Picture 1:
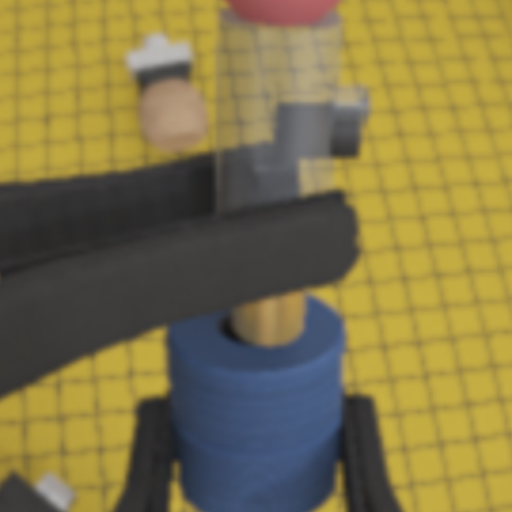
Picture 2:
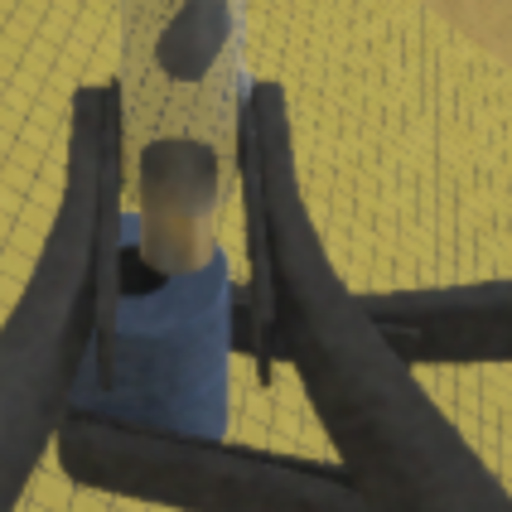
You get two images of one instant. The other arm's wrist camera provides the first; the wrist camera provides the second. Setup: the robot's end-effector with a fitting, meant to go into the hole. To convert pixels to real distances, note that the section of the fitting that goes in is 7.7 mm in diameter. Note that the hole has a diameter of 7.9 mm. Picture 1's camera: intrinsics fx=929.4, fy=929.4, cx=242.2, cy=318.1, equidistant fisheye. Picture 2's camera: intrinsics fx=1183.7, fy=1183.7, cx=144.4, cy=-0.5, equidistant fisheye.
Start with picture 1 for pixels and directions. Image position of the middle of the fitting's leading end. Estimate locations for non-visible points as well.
x=268, y=327
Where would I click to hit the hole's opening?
x=255, y=325
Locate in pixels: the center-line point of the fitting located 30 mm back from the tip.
x=278, y=59
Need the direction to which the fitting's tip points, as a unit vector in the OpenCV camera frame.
[-0.02, 0.84, 0.54]
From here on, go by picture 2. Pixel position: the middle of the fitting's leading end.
x=176, y=252
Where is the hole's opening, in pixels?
x=131, y=270
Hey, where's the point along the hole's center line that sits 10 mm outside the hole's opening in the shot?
x=126, y=193
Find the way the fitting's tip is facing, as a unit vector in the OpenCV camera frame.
[-0.01, 0.90, 0.44]
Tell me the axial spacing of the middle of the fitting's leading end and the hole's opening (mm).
2.4 mm
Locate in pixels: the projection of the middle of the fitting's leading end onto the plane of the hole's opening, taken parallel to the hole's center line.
x=177, y=269
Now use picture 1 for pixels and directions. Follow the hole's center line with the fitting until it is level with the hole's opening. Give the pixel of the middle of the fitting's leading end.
x=268, y=345
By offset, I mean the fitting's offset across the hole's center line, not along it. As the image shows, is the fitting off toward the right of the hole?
Yes
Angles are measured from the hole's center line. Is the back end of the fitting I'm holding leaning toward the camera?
Yes.
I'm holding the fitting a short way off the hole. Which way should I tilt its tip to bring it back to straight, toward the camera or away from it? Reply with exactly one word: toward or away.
toward
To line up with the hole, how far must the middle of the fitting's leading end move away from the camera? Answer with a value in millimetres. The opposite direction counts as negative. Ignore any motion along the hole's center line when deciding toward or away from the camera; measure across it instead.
4.5
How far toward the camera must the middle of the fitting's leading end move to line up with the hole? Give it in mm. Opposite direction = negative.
-4.5
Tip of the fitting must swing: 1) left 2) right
2
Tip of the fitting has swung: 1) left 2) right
1
